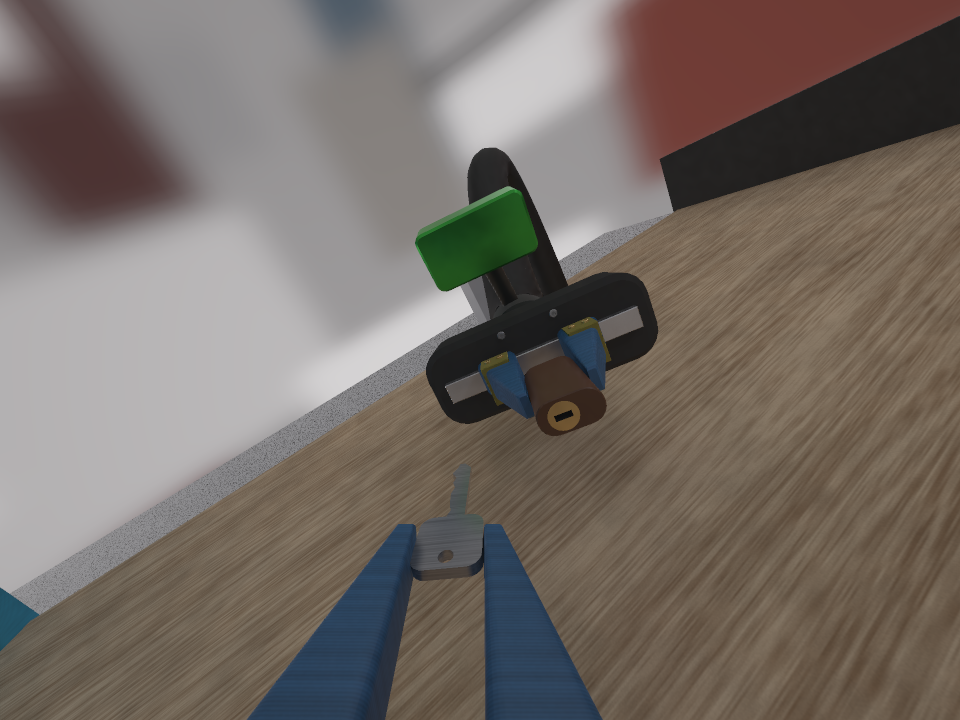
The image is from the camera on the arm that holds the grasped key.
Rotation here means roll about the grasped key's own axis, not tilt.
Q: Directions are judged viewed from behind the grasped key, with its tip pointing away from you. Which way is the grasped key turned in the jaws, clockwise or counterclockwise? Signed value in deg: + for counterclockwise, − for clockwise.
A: 9

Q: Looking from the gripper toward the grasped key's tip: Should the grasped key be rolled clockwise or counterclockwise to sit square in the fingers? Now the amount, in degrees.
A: clockwise, 9°

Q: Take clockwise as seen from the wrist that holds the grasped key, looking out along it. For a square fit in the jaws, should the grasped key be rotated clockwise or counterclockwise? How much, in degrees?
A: clockwise, 9°

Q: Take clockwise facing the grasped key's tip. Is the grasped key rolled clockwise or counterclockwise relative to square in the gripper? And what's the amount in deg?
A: clockwise, 9°
